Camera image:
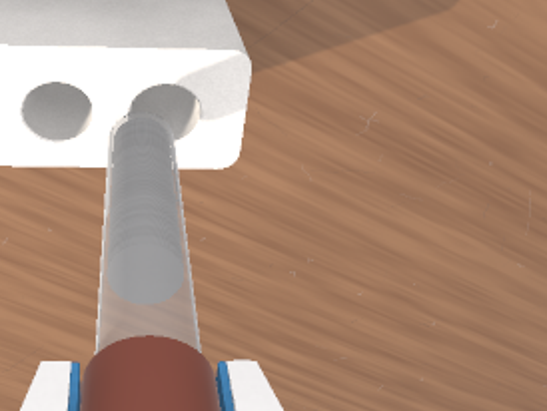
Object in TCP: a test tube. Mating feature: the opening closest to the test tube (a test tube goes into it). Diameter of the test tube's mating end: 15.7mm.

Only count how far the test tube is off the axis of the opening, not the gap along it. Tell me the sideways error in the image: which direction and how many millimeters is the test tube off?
Left, 6.5 mm

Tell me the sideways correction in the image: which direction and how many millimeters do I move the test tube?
Right, 6.5 mm

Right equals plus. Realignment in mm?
6.5 mm

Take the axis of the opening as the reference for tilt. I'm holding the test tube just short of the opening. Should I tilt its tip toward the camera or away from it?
Toward the camera.
